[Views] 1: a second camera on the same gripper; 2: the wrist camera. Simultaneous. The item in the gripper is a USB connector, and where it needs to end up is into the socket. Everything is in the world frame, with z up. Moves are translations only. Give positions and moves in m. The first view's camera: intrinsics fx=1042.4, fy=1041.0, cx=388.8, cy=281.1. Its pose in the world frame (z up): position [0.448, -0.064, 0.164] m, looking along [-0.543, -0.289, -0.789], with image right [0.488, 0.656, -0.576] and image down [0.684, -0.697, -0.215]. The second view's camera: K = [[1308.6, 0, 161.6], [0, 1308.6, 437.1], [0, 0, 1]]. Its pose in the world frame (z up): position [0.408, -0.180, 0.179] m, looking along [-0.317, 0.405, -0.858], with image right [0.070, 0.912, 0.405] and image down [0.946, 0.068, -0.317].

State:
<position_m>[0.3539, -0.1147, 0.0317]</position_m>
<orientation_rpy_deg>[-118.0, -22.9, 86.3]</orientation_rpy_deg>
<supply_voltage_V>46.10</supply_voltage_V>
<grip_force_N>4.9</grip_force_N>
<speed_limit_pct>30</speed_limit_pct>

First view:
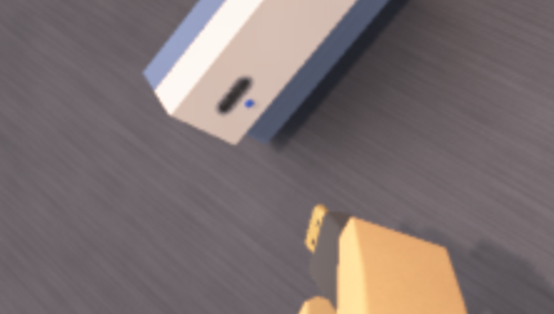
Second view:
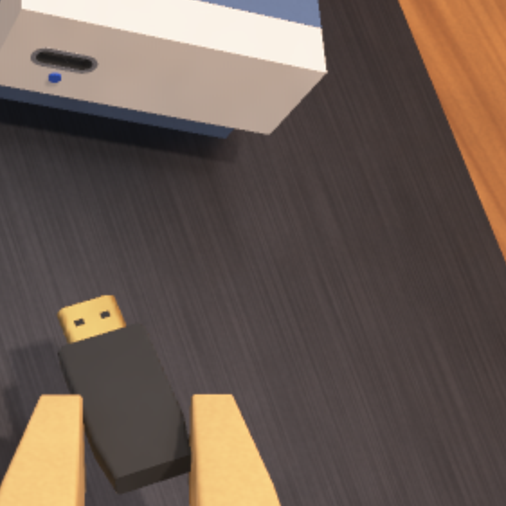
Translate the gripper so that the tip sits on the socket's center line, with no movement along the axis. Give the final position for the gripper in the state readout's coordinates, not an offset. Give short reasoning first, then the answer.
Now at [0.3539, -0.1147, 0.0317]
Move by [0.0000, 0.0001, -0.0032]
x: 0.3539 + 0.0000 = 0.3539
y: -0.1147 + 0.0001 = -0.1146
z: 0.0317 - 0.0032 = 0.0285
Answer: [0.3539, -0.1146, 0.0285]
